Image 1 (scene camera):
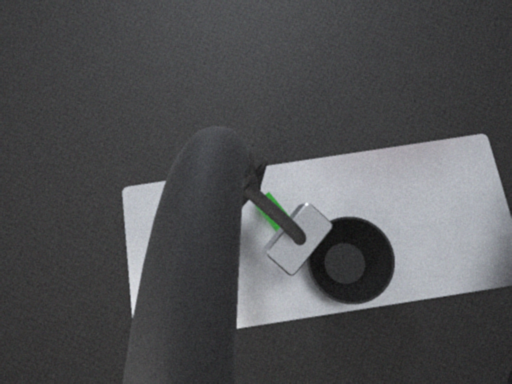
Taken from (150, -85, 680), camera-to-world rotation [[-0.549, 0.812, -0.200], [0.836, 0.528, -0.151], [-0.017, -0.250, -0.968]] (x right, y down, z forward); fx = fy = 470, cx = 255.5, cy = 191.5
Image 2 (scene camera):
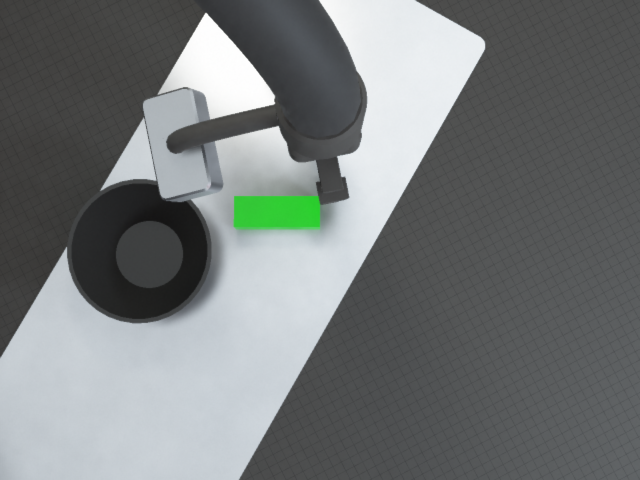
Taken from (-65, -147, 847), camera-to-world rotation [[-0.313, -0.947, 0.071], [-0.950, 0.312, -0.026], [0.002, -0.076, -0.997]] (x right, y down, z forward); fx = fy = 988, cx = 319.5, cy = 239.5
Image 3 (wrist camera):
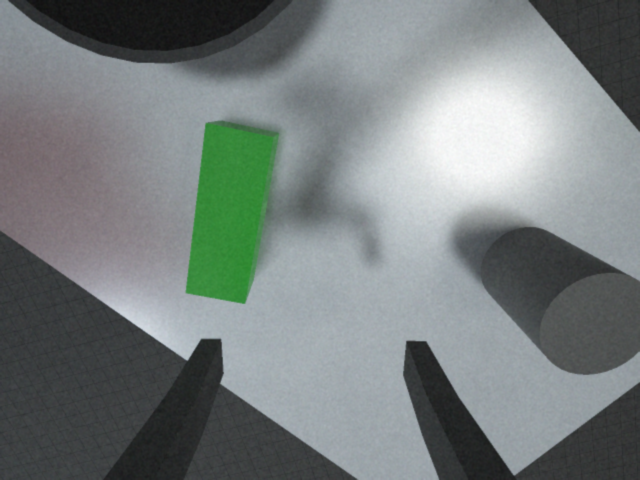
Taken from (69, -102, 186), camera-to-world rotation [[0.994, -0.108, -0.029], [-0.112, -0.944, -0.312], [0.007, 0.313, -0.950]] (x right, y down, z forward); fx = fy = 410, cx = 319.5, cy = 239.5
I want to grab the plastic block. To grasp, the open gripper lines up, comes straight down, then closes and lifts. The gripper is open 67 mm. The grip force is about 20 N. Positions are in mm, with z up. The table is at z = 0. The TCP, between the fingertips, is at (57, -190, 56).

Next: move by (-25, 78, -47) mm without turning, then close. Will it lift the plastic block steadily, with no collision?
Yes

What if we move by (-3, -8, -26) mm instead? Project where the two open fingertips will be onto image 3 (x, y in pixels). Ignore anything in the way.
(232, 337) and (386, 339)

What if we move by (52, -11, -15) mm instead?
(362, 346) and (526, 348)

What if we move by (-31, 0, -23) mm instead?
(161, 332) and (320, 333)

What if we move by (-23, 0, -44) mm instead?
(195, 306) and (337, 308)
